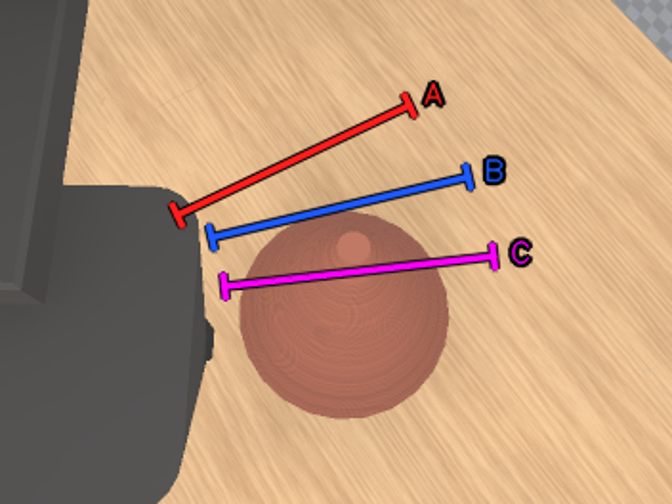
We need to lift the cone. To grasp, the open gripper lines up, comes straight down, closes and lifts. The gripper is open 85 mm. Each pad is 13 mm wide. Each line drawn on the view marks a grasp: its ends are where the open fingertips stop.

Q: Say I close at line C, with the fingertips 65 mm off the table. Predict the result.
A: It's held firmly, and lifts cleanly.
